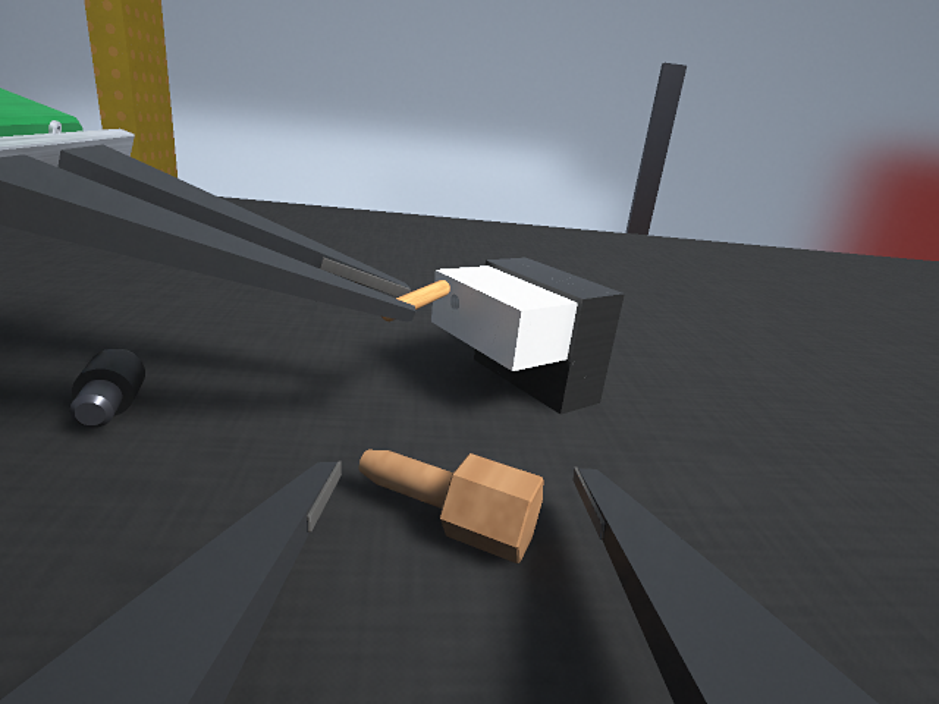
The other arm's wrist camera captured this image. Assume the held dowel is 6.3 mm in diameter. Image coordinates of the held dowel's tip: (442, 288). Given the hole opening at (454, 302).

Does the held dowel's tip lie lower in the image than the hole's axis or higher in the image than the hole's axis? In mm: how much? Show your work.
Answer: Tip at (442, 288), hole at (454, 302)
Gap along the axis ≈ 6.5 mm
Pushed straight in, it lands at (456, 286)
Its miss has a component of 15.4 px toward the top of the picture
Scale that way ≈ 2.52 px/mm
Offset = 15.4 / 2.52 = 6.1 mm
Final answer: higher, 6.1 mm
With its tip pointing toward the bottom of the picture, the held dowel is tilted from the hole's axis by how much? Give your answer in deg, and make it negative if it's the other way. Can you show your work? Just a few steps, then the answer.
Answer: Tip at (442, 288)
20 mm back along its center line: (417, 299)
If it were straight, that would be at (397, 292)
The difference has a component of 9.0 px toward the bottom of the picture
At about 2.76 px/mm, that's 9.0 / 2.76 = 3.3 mm
Its tail end leans asin(3.3 / 20) = 9° that way, so its tip points toward the top of the picture
Final answer: -9
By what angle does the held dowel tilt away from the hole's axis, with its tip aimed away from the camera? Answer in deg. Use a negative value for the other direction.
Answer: 28
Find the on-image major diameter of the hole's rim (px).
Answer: 16 px
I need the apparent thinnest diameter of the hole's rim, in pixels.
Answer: 9 px
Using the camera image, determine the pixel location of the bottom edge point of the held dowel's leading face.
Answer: (444, 295)
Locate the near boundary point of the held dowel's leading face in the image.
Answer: (449, 286)
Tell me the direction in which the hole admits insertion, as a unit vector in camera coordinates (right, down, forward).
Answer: [0.81, -0.15, 0.56]
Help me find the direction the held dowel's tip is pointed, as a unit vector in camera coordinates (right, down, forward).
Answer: [0.43, -0.30, 0.85]
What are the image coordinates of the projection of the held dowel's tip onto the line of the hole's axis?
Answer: (441, 304)
